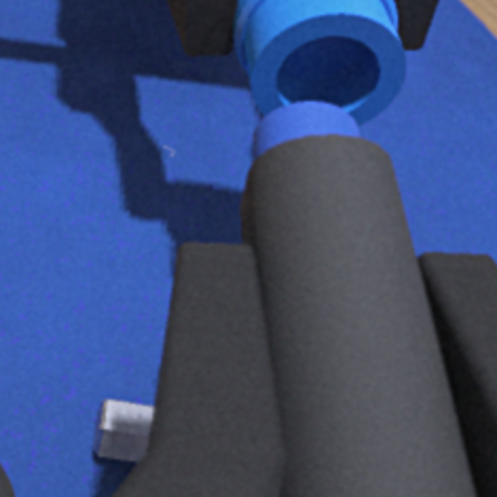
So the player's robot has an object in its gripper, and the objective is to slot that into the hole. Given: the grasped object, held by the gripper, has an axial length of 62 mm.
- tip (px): (303, 133)
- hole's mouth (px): (327, 78)
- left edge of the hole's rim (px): (277, 91)
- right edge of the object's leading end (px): (354, 124)
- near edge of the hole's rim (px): (318, 38)
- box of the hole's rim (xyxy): [275, 36, 380, 117]
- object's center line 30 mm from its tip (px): (340, 394)
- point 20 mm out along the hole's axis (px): (360, 190)
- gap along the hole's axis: 9.5 mm
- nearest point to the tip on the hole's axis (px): (341, 126)
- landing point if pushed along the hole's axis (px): (293, 85)
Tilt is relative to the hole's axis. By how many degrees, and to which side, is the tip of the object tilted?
4° to the right
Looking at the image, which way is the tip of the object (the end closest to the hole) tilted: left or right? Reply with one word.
right
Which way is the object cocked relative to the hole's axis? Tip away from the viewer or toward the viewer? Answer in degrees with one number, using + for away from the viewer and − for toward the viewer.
-10
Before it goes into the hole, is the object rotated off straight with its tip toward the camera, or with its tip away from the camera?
It's rotated with its tip toward the camera.
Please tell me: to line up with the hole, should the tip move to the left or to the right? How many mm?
right, 4.6 mm
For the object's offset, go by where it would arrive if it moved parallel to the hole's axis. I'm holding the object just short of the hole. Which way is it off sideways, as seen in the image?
Left.
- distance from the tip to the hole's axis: 4.6 mm
